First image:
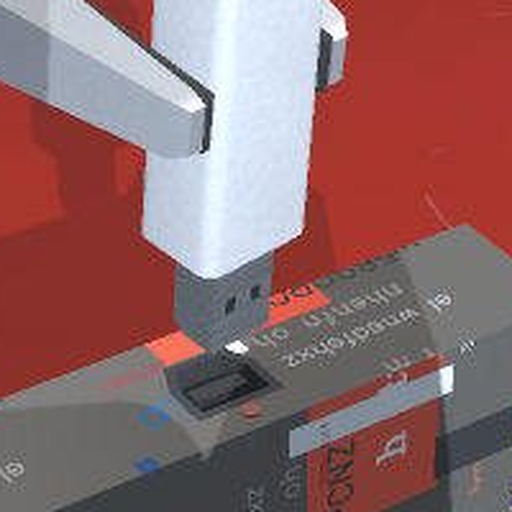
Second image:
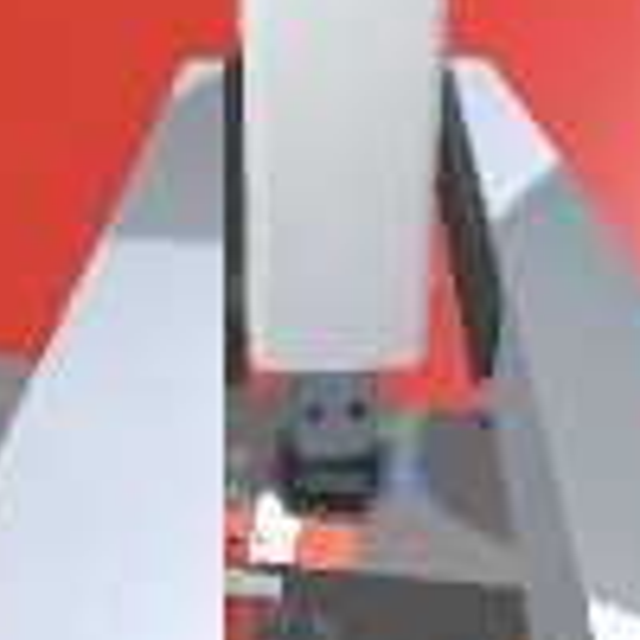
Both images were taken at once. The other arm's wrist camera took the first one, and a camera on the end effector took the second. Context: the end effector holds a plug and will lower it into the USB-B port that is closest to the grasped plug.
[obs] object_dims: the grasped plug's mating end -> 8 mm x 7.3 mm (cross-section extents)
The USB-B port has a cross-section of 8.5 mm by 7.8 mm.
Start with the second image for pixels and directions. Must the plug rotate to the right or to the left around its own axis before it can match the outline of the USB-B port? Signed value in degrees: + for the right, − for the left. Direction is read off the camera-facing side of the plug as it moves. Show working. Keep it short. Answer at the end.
Across its lower end, its midline runs from (286, 429) to (378, 426)
Matched to the USB-B port, that would run from (286, 423) to (378, 432)
So it's rolled about 10° to the right
Final answer: -10
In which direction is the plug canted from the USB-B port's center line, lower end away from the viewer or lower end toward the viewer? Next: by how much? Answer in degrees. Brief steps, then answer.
Lower end at (332, 427)
30 mm back along its center line: (338, 153)
If it were straight, that would be at (339, 178)
The difference has a component of 25.6 px away from the viewer
At about 9.03 px/mm, that's 25.6 / 9.03 = 2.8 mm
Its top leans asin(2.8 / 30) = 5° that way, so its lower end points toward the viewer
Final answer: Toward, 5°
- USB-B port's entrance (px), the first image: (217, 381)
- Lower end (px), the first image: (216, 323)
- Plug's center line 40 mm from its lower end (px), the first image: (238, 8)
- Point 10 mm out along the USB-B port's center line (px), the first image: (216, 304)
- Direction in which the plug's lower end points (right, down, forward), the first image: [-0.13, 0.83, 0.55]
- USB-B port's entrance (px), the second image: (331, 476)
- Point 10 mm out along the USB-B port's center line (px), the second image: (333, 407)
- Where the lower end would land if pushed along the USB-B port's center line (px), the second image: (330, 477)
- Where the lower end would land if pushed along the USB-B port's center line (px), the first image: (216, 380)
